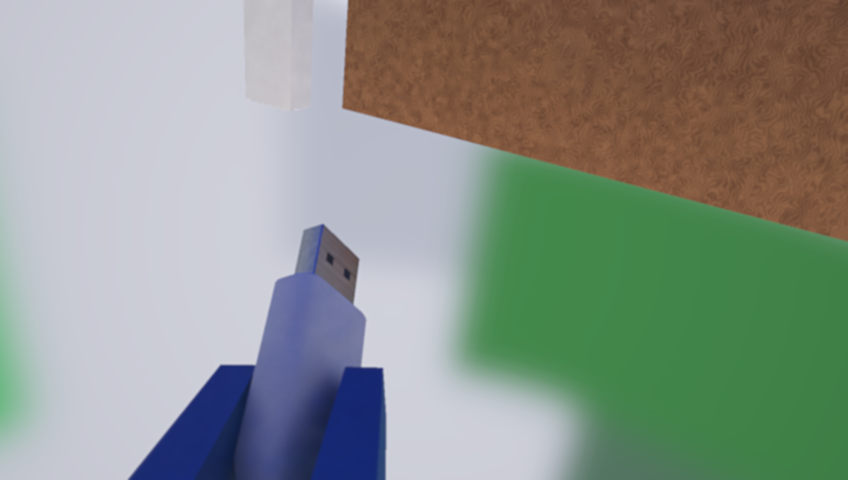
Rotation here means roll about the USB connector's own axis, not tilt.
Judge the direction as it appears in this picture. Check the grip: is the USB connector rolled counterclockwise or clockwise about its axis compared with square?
counterclockwise
